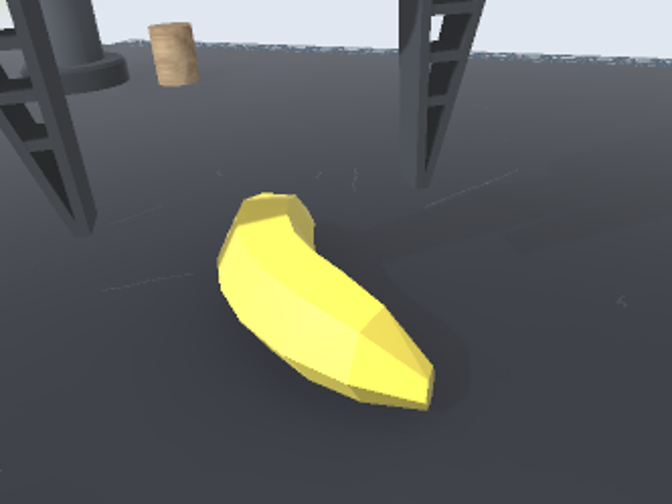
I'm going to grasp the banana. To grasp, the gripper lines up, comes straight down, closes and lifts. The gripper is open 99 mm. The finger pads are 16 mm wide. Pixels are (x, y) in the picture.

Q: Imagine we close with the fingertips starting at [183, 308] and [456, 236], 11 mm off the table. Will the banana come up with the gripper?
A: Yes
